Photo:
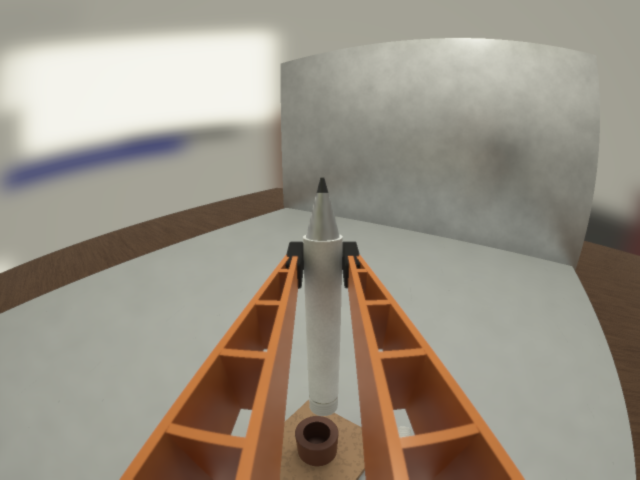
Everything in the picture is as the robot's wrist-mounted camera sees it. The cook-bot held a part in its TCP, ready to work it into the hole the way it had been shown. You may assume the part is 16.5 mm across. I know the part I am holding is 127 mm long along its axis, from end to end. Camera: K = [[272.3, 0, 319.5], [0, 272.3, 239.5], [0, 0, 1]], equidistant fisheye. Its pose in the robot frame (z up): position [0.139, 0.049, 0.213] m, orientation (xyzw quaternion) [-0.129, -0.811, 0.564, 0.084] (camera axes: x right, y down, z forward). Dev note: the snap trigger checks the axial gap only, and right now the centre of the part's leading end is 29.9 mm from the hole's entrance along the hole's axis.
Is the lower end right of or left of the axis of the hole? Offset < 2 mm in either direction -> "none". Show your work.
Lower end at (323, 406), hole at (316, 432)
Gap along the axis ≈ 29.9 mm
Pushed straight in, it lands at (323, 430)
Its miss has a component of 6.9 px right
Scale that way ≈ 1.52 px/mm
Offset = 6.9 / 1.52 = 4.5 mm
So: right
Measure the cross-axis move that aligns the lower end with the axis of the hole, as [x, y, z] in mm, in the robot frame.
[4.8, 0.2, 0.0]
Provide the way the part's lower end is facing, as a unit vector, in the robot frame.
[0.03, 0.10, -0.99]
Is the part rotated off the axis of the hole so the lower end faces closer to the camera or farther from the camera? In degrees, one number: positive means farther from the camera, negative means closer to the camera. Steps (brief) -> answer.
If it were straight, the part would be seen about 34° from end-on
It's seen about 41° from end-on
Its tail end leans 41 - 34 = 7° farther from the camera, so its lower end points closer to the camera
So: -7
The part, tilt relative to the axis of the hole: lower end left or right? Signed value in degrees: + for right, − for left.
0
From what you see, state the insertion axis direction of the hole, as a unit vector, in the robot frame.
[0.00, 0.00, -1.00]
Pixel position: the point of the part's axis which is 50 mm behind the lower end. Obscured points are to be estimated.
(323, 341)
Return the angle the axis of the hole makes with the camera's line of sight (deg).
29 deg
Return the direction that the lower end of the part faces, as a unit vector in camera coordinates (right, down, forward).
[0.01, 0.97, 0.25]
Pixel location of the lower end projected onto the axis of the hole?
(315, 409)
